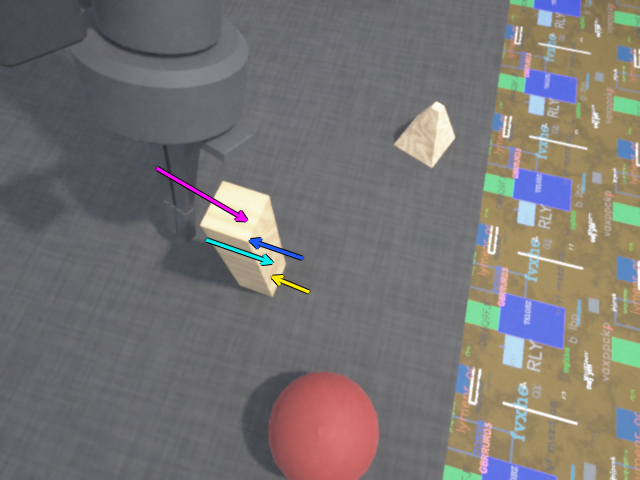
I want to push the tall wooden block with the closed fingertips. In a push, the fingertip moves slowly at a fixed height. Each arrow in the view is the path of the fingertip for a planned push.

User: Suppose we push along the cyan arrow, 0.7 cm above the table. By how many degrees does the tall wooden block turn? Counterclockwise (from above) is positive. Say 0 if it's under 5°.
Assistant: -61

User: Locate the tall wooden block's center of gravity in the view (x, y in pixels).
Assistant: [251, 248]
